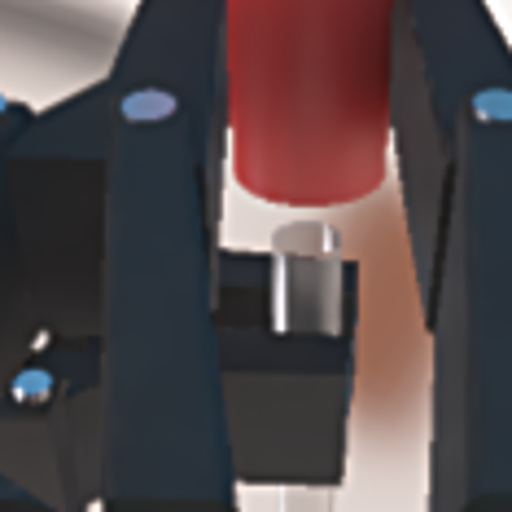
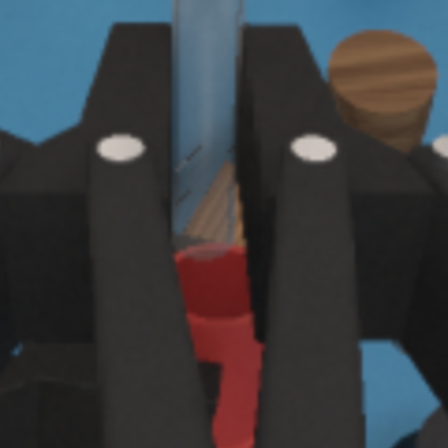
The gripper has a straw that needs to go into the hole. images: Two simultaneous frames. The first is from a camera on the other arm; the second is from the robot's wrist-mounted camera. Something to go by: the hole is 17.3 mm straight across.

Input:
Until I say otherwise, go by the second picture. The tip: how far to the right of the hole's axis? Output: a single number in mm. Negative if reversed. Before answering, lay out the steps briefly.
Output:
Tip at (202, 239), hole at (218, 282)
Gap along the axis ≈ 9.2 mm
Pushed straight in, it lands at (201, 283)
Its miss has a component of 17.7 px left
Scale that way ≈ 6.18 px/mm
Offset = 17.7 / 6.18 = 2.9 mm
Answer: -2.9
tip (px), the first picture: (306, 238)
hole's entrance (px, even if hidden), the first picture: (309, 167)
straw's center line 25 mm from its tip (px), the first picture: (306, 380)
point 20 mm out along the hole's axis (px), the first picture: (309, 291)
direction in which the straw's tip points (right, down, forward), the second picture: [0.00, 0.88, 0.48]
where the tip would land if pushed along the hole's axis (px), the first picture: (306, 178)
